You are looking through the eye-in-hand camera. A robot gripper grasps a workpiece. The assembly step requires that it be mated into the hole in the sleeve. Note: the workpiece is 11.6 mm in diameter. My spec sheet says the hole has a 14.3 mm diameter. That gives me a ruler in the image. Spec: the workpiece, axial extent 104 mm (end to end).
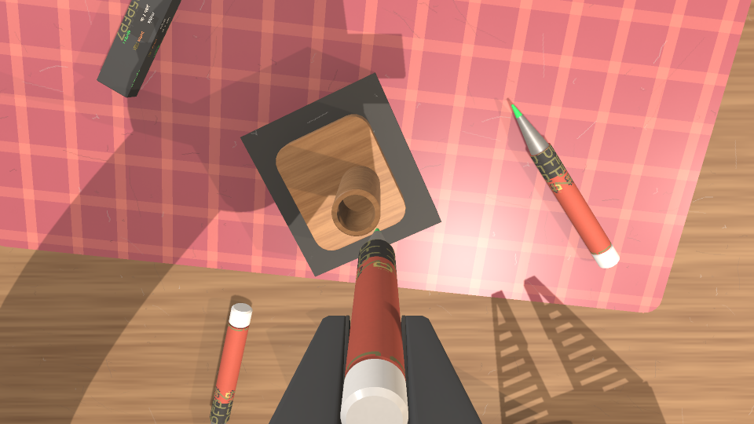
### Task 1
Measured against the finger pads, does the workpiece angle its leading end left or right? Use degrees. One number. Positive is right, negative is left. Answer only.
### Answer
0
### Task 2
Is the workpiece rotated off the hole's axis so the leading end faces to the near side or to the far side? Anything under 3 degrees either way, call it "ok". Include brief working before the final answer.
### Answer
If it were straight, the workpiece would be seen about 18° from end-on
It's seen about 18° from end-on
Its rear end leans 18 - 18 = 0°
So: ok
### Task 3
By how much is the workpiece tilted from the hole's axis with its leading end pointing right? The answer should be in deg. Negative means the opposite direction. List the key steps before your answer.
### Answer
Leading end at x=377, y=229
50 mm back along its center line: x=376, y=286
If it were straight, that would be at x=376, y=286
The difference has a component of 0.5 px left
At about 3.65 px/mm, that's 0.5 / 3.65 = 0.1 mm
Its rear end leans asin(0.1 / 50) = 0° that way
So: 0
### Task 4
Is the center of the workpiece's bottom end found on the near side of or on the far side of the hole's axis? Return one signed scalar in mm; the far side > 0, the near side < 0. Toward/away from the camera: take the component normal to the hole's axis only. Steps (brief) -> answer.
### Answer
Leading end at x=377, y=229, hole at x=356, y=213
Gap along the axis ≈ 1.7 mm
Pushed straight in, it lands at x=377, y=228
Its miss has a component of 13.0 px to the far side
Scale that way ≈ 2.56 px/mm
Offset = 13.0 / 2.56 = 5.1 mm
So: 5.1
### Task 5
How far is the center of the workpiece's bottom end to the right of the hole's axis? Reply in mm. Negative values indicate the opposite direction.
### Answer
8.3
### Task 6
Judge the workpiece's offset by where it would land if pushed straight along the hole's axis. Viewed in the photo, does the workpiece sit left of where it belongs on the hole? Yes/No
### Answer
No
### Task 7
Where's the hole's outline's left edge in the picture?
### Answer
x=336, y=211
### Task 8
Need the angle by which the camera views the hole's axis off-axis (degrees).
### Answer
16
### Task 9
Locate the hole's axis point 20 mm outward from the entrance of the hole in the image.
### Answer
x=353, y=230
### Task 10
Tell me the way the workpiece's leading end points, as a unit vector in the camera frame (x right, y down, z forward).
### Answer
[0.01, -0.28, 0.96]
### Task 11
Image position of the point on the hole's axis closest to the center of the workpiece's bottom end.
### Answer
x=355, y=214
